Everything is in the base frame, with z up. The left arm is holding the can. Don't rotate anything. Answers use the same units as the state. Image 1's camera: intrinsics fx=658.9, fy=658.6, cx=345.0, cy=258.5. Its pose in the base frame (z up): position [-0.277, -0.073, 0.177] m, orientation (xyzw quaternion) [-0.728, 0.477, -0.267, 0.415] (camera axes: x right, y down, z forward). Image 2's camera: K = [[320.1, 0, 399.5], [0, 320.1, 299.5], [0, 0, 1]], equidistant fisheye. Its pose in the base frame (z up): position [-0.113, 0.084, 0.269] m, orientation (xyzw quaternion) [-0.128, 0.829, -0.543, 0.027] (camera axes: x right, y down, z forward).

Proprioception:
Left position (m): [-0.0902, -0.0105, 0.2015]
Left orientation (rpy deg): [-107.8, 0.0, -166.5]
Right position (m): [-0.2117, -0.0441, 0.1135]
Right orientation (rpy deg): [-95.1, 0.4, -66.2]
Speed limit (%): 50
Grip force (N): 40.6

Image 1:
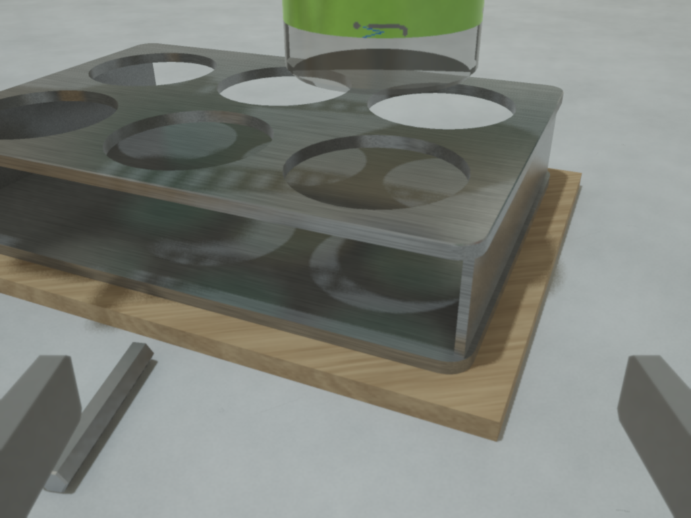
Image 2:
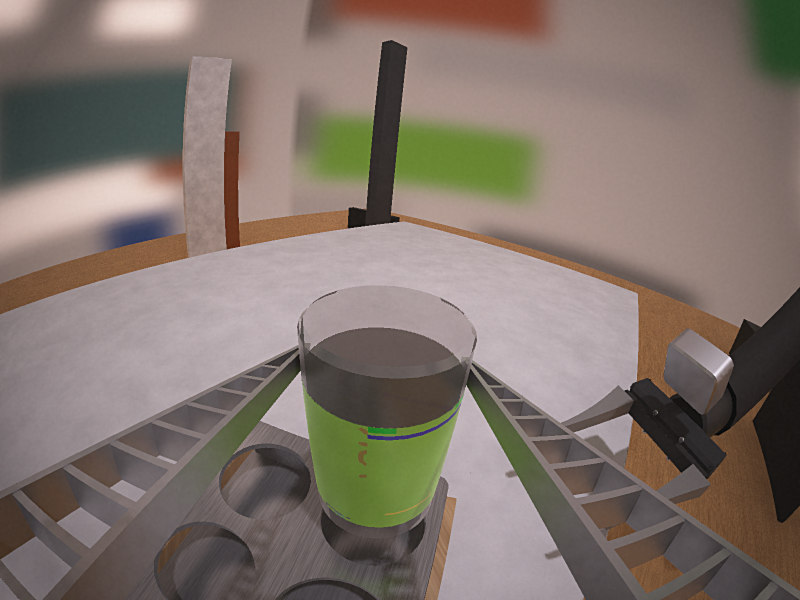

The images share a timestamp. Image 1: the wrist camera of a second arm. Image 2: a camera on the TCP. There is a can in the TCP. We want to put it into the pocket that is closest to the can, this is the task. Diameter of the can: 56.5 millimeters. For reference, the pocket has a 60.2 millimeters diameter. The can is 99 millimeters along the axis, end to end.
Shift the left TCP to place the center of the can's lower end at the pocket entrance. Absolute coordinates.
[-0.0904, -0.0096, 0.1698]

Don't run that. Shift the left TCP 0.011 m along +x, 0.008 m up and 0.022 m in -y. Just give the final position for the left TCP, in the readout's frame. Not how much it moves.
[-0.0792, -0.0325, 0.2095]
